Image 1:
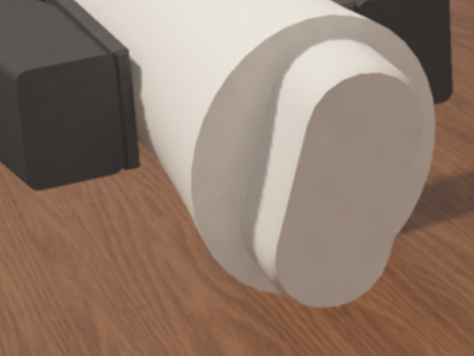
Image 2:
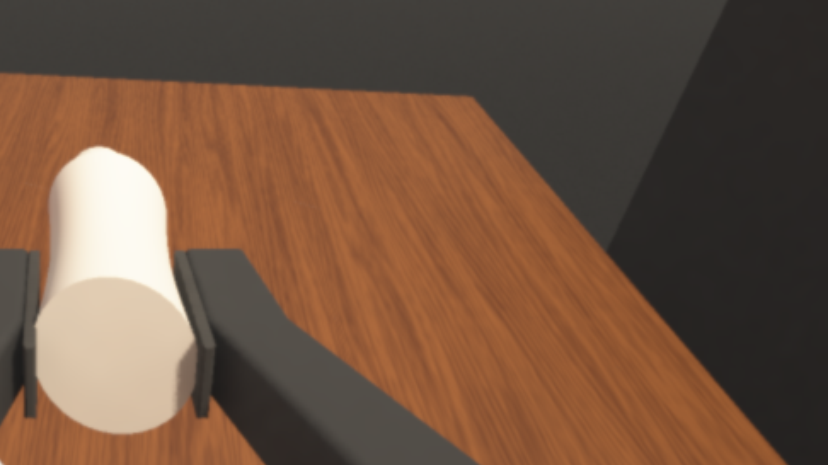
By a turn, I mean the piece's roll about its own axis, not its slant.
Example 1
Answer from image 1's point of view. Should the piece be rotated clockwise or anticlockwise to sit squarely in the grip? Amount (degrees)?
anticlockwise, 18°
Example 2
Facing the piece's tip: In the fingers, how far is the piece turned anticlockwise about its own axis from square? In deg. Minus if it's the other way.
-18
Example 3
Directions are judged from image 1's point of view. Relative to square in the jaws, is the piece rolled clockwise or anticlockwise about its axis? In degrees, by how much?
clockwise, 18°
